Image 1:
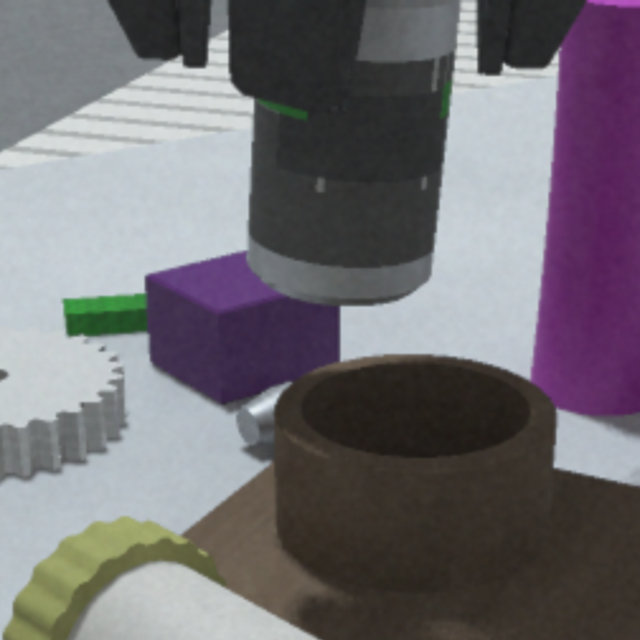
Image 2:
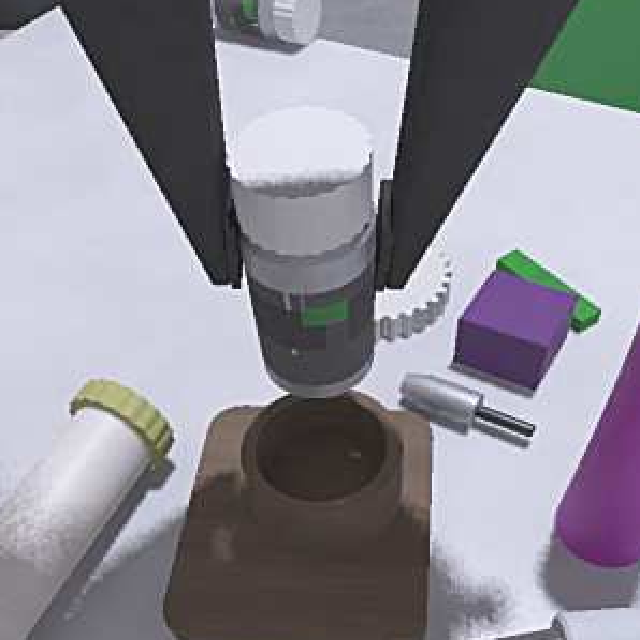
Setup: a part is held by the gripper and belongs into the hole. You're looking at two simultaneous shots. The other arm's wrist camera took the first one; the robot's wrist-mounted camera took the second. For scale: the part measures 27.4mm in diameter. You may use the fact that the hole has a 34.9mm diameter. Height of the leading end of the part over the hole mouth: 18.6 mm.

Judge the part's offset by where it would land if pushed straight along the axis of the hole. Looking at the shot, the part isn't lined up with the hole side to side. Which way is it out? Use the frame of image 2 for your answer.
Right

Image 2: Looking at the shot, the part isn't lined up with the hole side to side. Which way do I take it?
Left

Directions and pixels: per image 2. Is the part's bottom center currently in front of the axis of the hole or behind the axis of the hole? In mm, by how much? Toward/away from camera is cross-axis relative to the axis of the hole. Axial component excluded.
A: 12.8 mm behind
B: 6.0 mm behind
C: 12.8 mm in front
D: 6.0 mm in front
A

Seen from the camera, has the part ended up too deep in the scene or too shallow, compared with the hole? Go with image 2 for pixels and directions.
Too deep

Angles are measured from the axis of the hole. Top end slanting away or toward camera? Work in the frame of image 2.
toward

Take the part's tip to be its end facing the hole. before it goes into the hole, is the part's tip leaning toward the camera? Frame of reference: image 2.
no
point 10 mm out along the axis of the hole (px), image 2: [317, 421]
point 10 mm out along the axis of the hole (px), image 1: [417, 345]
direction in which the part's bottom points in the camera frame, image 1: [-0.08, 0.85, 0.52]
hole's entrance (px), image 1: [415, 407]
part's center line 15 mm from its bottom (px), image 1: [346, 178]
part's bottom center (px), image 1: [338, 277]
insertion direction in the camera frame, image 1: [0.00, 0.86, 0.51]
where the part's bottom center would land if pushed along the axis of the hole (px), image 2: [324, 408]
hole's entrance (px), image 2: [320, 446]

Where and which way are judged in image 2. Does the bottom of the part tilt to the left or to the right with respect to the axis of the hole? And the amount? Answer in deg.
left, 0.6 degrees
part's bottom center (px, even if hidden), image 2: [319, 359]
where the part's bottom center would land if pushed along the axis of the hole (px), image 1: [338, 392]

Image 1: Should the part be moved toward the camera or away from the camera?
toward the camera

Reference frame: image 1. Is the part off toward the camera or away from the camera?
away from the camera
